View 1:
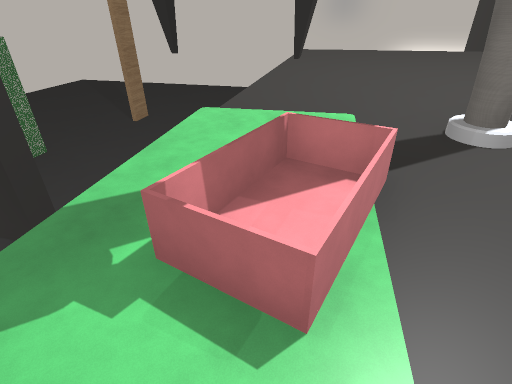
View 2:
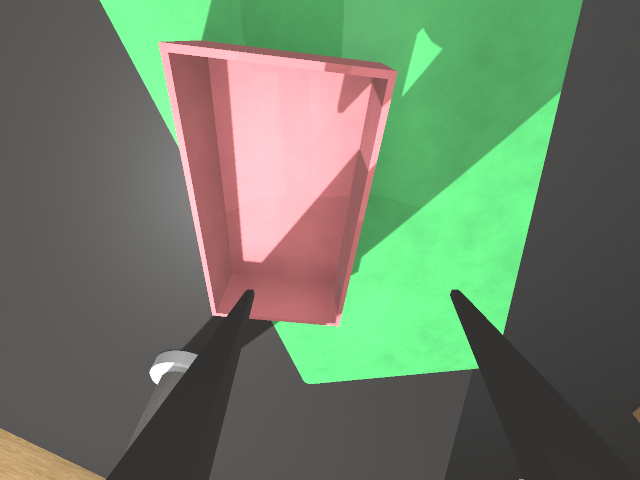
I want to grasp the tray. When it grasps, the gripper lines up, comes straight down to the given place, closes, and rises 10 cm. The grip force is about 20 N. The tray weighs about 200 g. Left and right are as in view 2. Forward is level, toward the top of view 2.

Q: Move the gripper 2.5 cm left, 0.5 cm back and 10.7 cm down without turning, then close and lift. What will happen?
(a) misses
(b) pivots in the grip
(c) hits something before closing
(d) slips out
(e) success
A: e

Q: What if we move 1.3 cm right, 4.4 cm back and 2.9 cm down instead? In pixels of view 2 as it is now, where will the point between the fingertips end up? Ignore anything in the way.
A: [362, 305]

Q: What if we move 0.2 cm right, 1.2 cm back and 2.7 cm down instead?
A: [350, 272]

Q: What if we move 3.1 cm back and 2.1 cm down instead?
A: [345, 301]

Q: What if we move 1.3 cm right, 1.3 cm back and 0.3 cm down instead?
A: [373, 304]
